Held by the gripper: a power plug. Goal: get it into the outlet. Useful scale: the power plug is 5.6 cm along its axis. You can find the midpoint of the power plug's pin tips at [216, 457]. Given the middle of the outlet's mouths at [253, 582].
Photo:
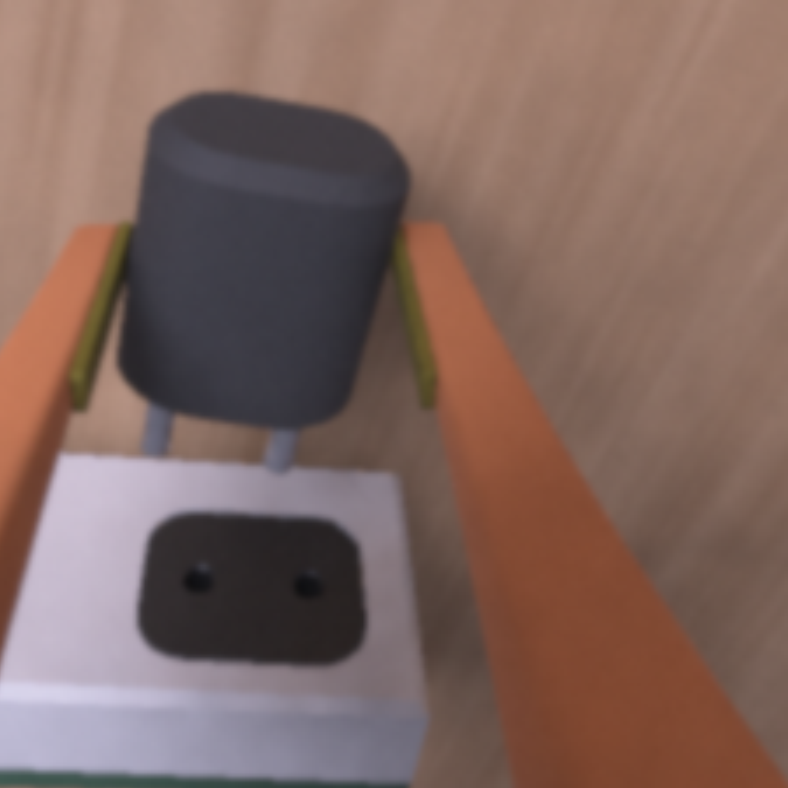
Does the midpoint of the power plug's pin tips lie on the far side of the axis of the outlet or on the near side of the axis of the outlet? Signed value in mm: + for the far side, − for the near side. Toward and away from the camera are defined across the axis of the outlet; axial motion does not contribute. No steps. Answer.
-4.1
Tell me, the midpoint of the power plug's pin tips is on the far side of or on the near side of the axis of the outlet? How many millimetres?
near side, 4.1 mm
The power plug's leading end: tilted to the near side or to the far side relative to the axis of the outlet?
near side
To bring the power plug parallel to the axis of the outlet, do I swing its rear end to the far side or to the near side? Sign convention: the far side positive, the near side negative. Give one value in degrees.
-3
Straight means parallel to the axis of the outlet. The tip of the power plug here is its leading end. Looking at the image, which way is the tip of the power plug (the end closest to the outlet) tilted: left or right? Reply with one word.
left
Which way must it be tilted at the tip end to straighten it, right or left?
right
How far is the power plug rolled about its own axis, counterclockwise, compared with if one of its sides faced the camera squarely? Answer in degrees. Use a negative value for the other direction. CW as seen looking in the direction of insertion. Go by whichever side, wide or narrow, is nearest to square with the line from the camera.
5
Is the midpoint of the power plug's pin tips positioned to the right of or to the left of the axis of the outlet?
left
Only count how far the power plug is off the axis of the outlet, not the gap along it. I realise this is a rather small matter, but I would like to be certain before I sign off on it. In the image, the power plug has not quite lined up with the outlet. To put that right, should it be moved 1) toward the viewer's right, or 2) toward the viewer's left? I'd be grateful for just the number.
1
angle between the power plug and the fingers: 85 deg
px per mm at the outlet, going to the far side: 4.9
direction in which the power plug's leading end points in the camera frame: [-0.20, 0.87, 0.46]
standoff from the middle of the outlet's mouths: 33.2 mm
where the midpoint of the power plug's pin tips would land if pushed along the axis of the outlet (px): [205, 598]
